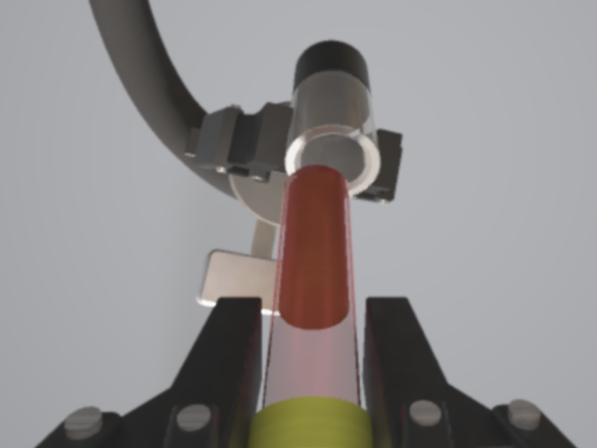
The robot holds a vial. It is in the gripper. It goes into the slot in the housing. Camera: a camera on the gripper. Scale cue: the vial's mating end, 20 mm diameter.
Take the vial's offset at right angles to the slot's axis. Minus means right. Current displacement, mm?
5.3 mm

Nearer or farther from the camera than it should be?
nearer

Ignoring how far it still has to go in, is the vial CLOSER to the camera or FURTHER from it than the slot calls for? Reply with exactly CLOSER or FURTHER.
CLOSER

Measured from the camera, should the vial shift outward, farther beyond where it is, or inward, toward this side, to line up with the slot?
Outward
